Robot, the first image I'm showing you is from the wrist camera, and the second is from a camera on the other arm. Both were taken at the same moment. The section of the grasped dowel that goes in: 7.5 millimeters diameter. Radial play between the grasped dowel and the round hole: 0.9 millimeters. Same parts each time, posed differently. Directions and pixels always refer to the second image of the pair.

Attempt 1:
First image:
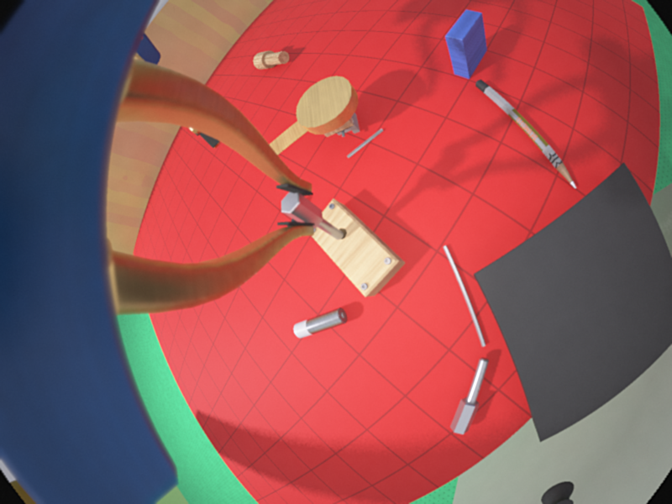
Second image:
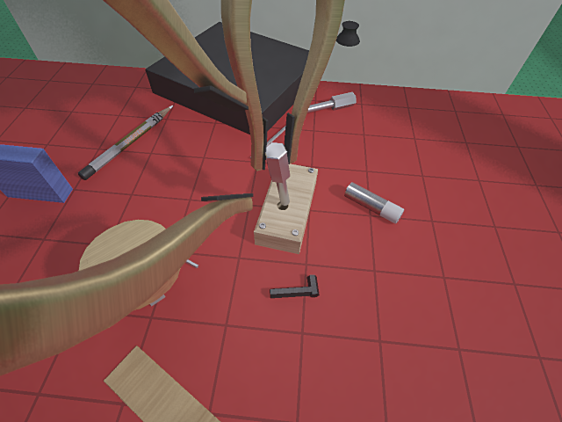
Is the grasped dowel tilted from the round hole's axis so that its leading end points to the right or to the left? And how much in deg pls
right, 8°
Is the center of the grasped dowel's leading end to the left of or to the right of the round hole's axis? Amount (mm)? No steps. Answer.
right, 1.9 mm
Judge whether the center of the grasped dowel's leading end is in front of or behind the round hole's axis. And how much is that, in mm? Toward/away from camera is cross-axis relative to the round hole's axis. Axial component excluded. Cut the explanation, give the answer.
behind, 1.2 mm
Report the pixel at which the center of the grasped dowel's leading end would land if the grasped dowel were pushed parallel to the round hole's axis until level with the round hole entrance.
[285, 204]
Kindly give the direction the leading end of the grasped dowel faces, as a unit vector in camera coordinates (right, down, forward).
[0.12, 0.52, 0.84]

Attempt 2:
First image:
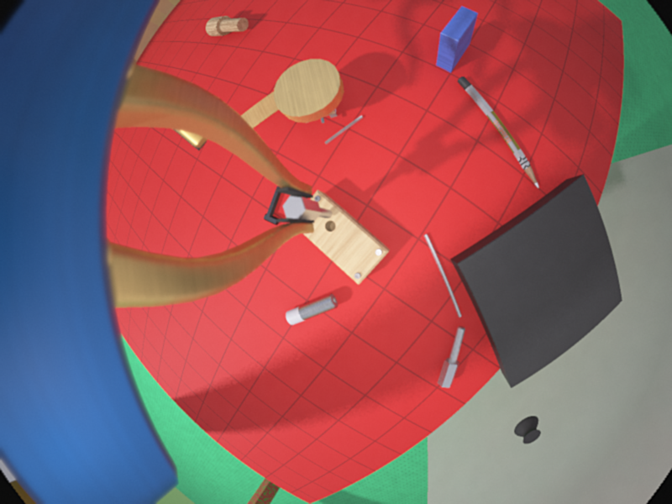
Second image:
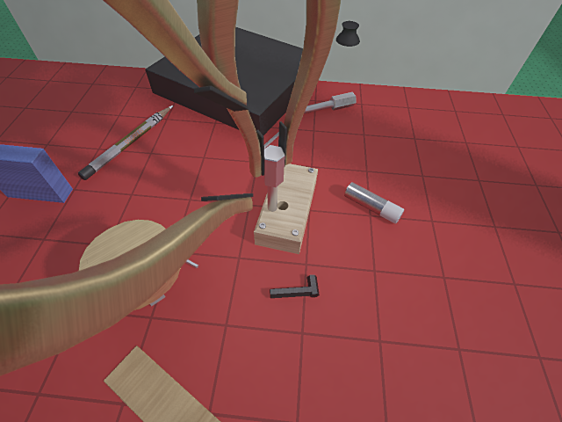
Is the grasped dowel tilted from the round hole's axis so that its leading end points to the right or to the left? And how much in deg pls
left, 1°
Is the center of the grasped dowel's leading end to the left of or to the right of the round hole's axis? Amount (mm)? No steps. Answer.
left, 8.2 mm
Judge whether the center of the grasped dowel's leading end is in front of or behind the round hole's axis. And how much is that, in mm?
in front, 5.3 mm
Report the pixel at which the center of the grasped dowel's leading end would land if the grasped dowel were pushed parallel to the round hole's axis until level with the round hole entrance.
[272, 210]
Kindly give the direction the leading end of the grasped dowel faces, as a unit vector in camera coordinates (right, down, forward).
[-0.03, 0.57, 0.82]

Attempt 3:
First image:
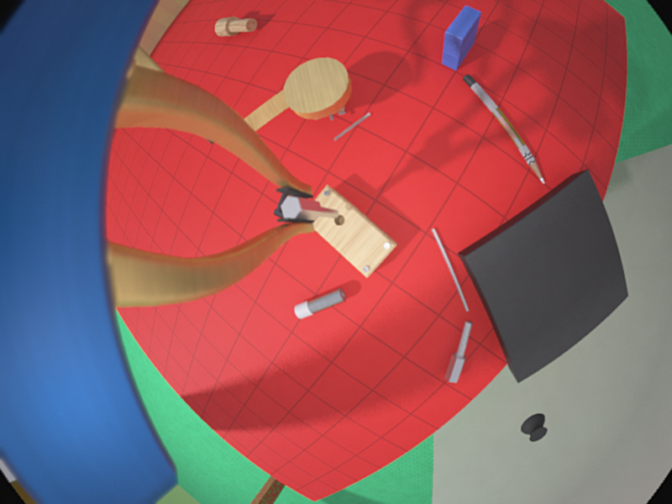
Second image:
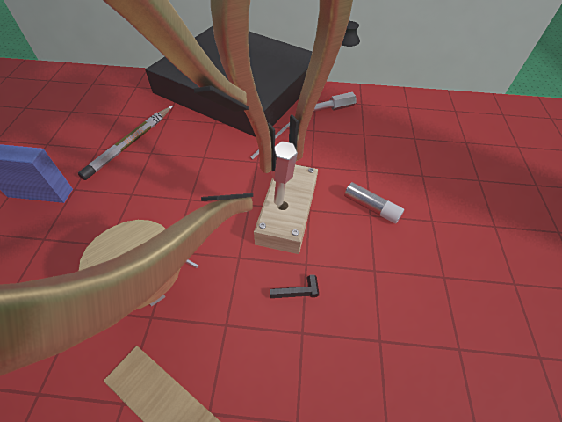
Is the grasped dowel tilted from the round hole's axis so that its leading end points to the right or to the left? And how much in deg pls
left, 3°
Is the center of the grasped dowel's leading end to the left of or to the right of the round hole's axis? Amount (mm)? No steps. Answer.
left, 3.6 mm
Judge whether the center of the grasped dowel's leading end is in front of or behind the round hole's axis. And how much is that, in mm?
in front, 3.2 mm
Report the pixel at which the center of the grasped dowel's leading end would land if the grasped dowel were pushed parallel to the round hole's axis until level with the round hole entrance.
[278, 208]
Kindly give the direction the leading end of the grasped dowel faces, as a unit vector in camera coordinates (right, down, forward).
[-0.08, 0.50, 0.86]
